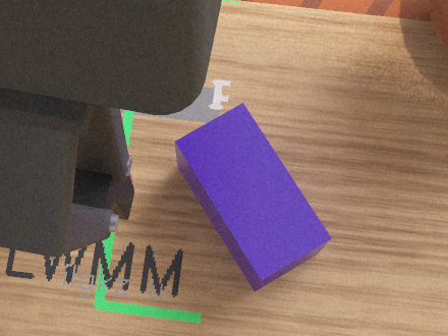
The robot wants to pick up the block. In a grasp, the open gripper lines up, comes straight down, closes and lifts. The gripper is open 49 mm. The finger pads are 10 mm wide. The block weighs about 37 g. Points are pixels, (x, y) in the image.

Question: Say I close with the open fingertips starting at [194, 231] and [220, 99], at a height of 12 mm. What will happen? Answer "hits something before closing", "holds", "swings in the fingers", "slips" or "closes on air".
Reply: slips
